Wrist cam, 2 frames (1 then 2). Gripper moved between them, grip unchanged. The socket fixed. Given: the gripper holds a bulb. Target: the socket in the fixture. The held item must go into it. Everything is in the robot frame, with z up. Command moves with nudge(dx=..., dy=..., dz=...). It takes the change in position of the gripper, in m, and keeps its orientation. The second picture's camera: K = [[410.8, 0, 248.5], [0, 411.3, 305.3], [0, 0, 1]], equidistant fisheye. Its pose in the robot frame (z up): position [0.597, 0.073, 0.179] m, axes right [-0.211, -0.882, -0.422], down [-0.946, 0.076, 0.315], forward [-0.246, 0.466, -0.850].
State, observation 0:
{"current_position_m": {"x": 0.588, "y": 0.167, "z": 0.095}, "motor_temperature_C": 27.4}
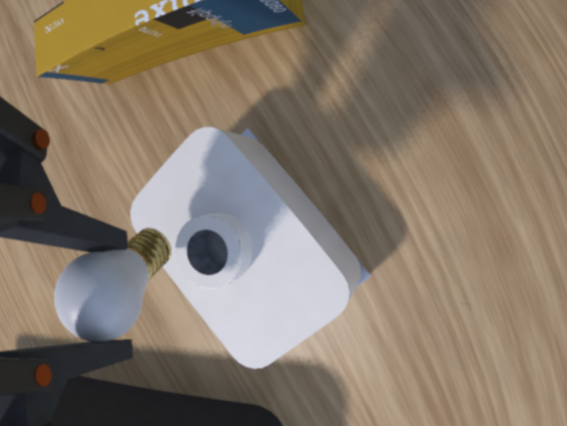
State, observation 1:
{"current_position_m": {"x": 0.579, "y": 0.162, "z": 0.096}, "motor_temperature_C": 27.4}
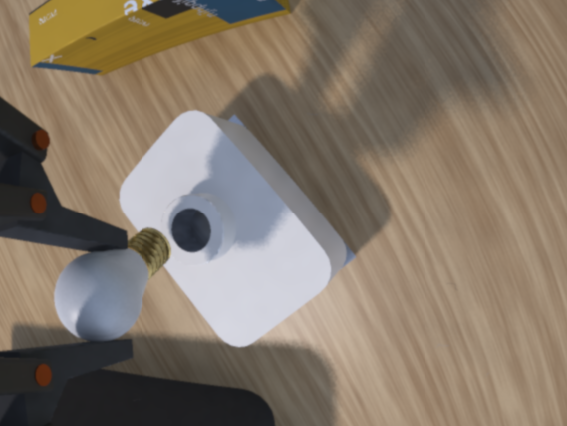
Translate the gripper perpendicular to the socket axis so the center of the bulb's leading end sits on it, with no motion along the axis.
nudge(dx=0.002, dy=-0.008, dz=-0.001)
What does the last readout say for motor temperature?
27.4 C
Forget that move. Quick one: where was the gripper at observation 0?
{"x": 0.588, "y": 0.167, "z": 0.095}
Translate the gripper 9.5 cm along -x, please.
nudge(dx=-0.095, dy=0.000, dz=0.000)
